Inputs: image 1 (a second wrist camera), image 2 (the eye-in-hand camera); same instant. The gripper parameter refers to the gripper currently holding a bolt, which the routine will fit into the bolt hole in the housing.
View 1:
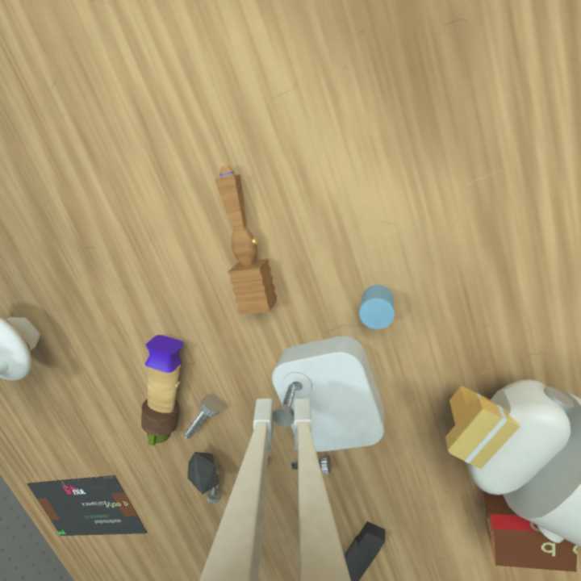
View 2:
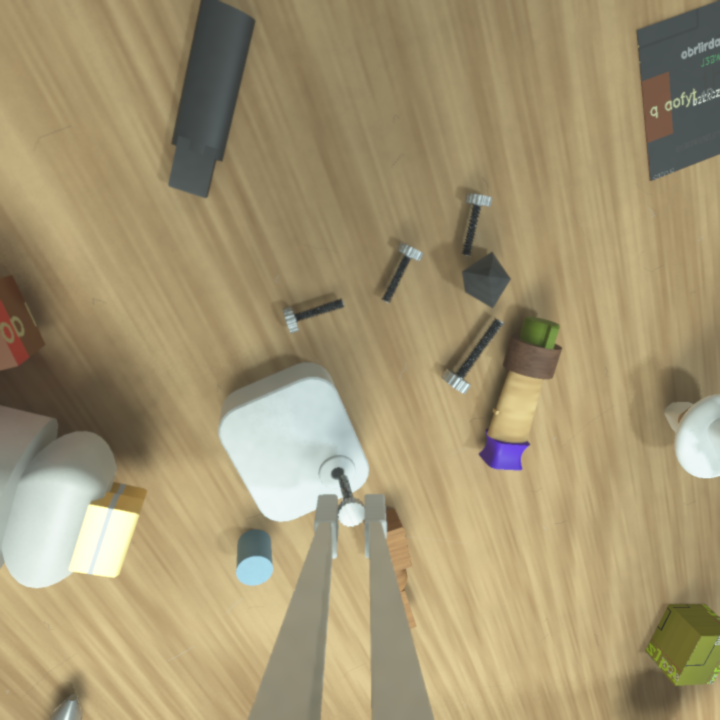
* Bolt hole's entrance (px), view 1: (296, 386)
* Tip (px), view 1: (292, 387)
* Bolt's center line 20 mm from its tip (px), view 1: (283, 415)
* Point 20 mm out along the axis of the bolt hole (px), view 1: (287, 413)
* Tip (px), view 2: (343, 479)
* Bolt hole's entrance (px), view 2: (337, 473)
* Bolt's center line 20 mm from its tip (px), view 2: (351, 511)
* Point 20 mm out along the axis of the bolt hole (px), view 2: (347, 505)
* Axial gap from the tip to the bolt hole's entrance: 2.5 mm
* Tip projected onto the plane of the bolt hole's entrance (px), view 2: (342, 475)
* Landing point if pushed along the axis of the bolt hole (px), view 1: (293, 384)

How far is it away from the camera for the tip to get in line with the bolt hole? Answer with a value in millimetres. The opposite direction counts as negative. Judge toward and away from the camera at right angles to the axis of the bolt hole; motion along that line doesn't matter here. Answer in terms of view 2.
-1.5

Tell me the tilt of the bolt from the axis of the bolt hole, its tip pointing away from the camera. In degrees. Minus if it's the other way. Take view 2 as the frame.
1
